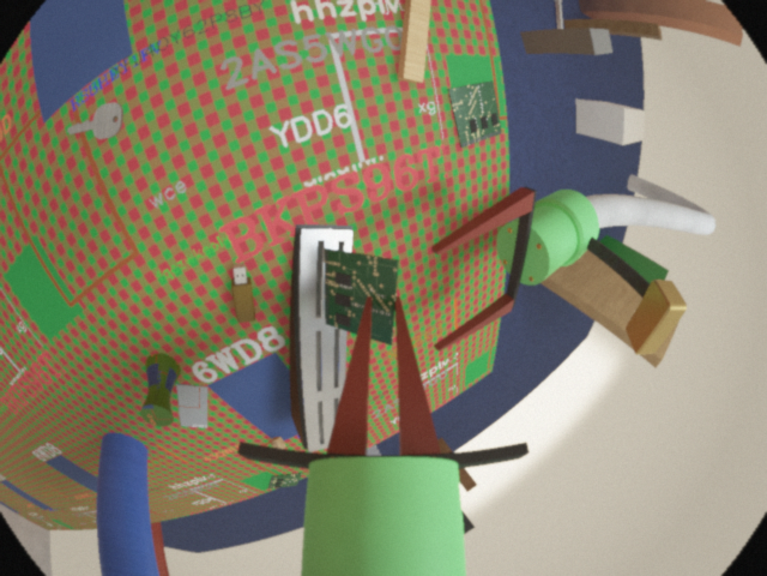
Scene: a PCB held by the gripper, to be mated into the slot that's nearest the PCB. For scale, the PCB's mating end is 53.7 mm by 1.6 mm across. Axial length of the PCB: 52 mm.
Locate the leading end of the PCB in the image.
(324,287)
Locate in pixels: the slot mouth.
(319,280)
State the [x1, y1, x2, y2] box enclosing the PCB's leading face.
[323, 248, 326, 323]
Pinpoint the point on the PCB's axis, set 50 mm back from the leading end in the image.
(392,304)
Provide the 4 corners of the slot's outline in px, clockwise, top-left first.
(318,241), (323,241), (321,317), (316,317)
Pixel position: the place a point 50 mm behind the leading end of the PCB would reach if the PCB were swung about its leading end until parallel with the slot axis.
(354,313)
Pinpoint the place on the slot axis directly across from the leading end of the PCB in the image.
(325,285)
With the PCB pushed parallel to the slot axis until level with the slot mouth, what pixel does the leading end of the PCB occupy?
(319,283)
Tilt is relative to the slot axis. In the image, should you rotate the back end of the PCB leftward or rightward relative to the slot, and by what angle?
Leftward, 33°
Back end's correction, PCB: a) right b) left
b
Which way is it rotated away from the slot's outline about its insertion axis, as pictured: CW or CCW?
CCW
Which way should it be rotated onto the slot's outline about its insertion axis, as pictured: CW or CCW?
CW
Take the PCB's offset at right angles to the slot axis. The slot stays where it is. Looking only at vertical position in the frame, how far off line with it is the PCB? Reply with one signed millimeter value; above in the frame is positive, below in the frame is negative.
-1.7 mm
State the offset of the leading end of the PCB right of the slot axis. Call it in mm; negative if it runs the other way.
-0.3
